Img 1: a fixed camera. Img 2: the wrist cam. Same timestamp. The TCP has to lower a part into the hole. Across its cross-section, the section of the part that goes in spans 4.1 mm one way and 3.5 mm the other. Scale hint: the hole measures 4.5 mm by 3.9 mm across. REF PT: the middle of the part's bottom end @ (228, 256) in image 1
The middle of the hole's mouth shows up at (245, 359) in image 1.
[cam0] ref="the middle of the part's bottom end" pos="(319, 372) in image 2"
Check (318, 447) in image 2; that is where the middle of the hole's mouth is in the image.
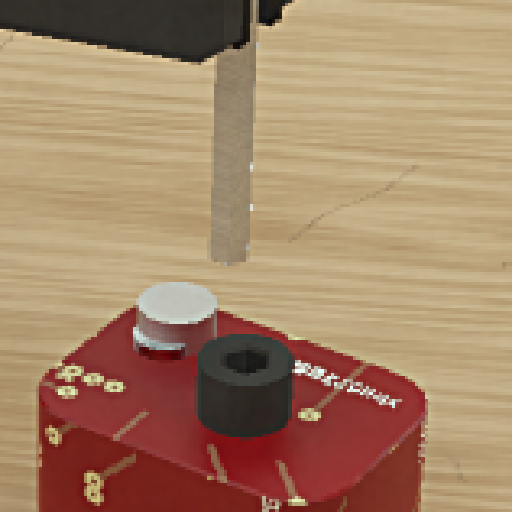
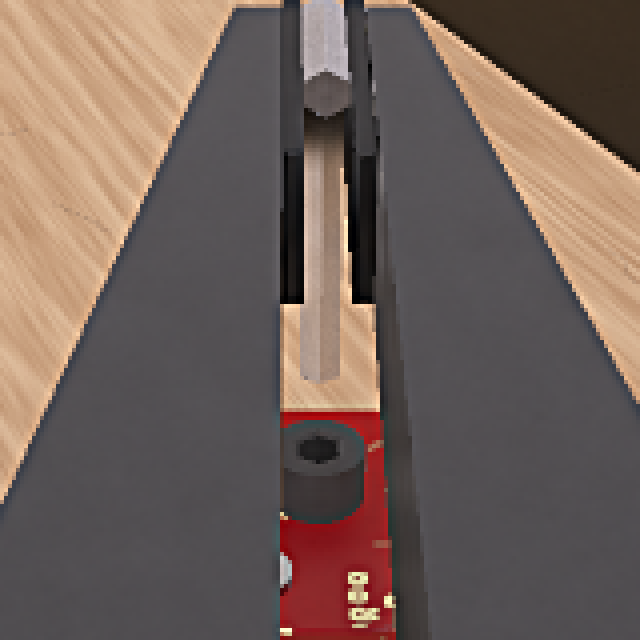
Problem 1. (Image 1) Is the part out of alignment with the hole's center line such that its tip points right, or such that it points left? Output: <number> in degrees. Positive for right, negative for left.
0
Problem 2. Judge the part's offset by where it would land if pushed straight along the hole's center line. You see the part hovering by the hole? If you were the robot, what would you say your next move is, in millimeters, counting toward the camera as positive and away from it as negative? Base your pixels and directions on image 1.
+1.2 mm
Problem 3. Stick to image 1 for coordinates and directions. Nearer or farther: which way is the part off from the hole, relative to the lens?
Farther
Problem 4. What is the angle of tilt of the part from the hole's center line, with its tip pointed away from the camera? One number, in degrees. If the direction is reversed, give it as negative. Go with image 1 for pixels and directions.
0
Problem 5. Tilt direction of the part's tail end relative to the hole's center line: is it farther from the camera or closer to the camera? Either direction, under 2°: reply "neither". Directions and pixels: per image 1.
neither
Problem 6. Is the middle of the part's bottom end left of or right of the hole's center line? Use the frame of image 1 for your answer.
Left
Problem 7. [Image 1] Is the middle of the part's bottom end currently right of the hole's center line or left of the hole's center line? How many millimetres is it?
Left, 1.9 mm
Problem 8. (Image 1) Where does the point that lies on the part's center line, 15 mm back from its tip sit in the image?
(234, 111)
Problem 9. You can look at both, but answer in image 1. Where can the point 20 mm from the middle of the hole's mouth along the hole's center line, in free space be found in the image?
(253, 171)
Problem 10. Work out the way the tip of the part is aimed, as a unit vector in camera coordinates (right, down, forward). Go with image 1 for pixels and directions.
[0.03, 0.83, 0.56]
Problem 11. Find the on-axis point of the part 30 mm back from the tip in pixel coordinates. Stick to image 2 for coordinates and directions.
(322, 77)
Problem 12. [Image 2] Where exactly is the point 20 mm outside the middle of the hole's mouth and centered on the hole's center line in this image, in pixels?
(320, 270)
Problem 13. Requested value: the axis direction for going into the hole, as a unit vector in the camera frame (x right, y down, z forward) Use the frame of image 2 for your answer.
[0.00, 0.91, 0.41]
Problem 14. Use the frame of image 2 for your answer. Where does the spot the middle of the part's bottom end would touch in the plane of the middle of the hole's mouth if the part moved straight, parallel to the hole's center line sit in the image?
(318, 461)
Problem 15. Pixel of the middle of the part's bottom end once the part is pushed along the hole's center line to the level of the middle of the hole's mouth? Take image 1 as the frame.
(225, 351)
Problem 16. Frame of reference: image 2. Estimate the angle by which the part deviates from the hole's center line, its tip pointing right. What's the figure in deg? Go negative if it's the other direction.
0
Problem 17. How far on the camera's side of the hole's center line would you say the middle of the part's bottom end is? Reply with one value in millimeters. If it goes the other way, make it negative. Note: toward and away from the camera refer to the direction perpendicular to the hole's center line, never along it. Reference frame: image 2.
2.2
